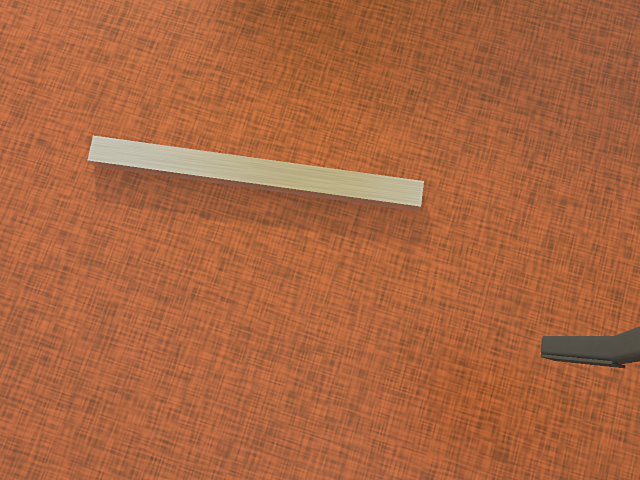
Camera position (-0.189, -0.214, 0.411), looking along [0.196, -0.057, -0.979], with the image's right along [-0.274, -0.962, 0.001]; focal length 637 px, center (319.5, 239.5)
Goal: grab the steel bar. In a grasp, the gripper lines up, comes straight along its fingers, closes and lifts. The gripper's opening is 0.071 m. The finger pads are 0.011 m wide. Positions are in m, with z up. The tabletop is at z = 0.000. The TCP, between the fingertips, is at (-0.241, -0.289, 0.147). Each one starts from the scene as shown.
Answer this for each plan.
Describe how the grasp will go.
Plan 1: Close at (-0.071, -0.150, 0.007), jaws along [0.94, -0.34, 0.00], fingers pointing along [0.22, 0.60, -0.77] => A finger hits the steel bar on the way in.
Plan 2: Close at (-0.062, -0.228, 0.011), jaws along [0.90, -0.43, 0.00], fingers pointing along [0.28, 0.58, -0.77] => It's held firmly, and lifts cleanly.
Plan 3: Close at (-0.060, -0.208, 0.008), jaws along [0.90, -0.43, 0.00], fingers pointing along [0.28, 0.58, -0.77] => It's held firmly, and lifts cleanly.
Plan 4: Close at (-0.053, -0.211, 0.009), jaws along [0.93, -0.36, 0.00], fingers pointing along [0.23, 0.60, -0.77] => It's held firmly, and lifts cleanly.
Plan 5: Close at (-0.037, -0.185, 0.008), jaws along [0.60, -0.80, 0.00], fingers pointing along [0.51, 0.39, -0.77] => It swings in the fingers, since they grip too far from its center of mass.
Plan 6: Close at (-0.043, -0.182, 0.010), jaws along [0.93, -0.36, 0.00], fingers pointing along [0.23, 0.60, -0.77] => It's held firmly, and lifts cleanly.
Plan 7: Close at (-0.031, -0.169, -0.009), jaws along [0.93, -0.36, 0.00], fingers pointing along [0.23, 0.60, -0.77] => A finger hits the table on the way in.
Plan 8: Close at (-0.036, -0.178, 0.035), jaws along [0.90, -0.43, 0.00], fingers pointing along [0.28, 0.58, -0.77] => The fingers miss it, and close on air.
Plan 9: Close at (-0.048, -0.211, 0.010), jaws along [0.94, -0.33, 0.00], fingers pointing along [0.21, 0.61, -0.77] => It's held firmly, and lifts cleanly.
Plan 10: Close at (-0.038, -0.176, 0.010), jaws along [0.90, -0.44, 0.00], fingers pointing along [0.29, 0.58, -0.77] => It's held firmly, and lifts cleanly.
